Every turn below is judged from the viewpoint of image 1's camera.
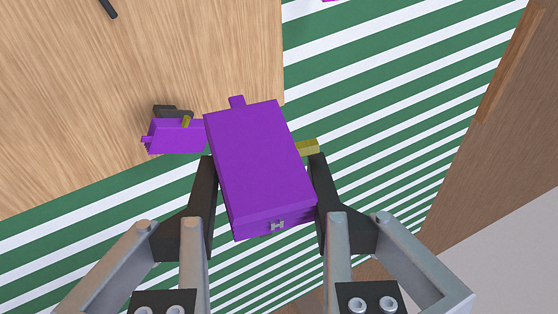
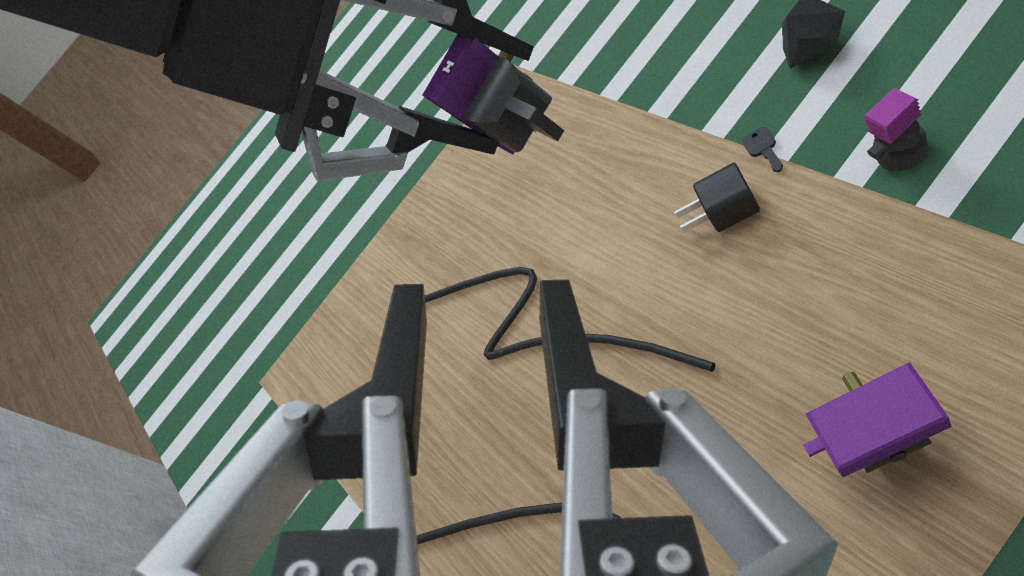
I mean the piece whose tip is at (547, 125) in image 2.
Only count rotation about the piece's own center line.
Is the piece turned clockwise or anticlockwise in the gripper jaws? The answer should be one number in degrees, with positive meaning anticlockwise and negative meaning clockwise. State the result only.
14
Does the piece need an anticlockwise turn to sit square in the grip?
No
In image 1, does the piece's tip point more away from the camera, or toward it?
Away
